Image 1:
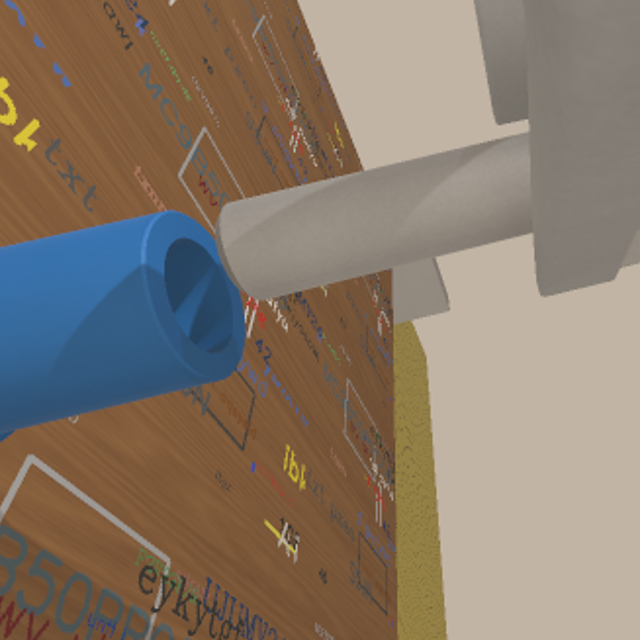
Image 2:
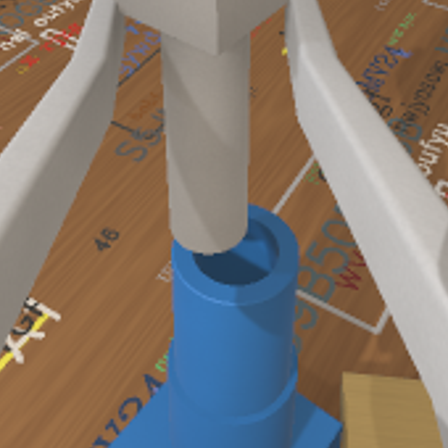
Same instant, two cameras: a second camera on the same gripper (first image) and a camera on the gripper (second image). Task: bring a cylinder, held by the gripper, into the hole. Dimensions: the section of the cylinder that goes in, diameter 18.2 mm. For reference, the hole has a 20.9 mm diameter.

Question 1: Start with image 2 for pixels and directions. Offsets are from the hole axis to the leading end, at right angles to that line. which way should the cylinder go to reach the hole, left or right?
right
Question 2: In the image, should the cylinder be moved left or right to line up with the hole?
Right
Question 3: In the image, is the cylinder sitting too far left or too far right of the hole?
Left
